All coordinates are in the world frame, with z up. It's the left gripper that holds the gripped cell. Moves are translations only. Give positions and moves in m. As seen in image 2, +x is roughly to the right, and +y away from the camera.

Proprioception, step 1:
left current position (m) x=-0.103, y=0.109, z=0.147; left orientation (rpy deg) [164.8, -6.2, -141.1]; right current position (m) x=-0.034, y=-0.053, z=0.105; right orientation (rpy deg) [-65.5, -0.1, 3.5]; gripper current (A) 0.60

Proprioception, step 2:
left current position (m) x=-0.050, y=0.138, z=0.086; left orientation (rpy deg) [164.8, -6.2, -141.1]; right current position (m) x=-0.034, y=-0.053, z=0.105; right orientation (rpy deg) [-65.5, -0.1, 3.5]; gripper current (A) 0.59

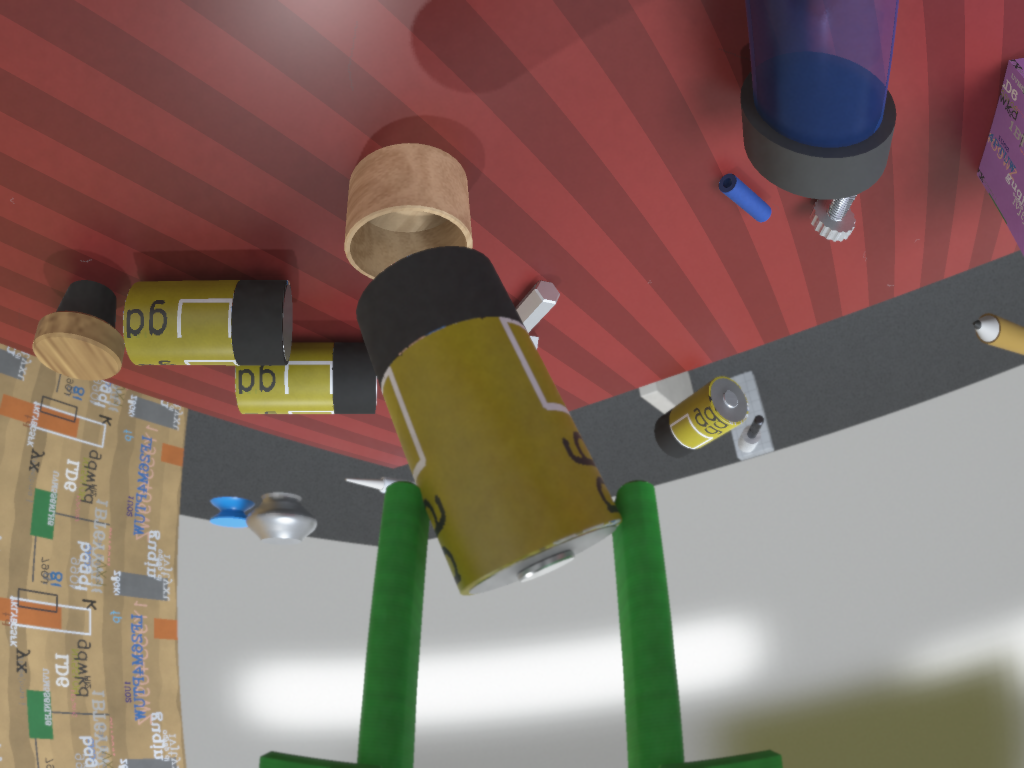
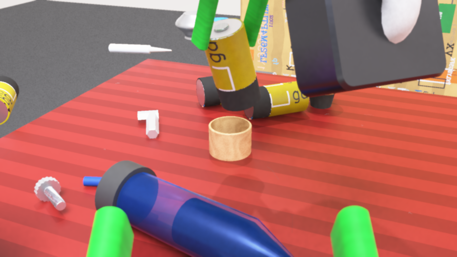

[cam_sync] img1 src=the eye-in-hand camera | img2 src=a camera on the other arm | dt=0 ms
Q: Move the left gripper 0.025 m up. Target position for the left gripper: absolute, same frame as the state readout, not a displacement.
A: x=-0.050, y=0.138, z=0.111
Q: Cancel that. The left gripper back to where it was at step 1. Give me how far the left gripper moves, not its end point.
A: x=-0.053, y=-0.029, z=0.061
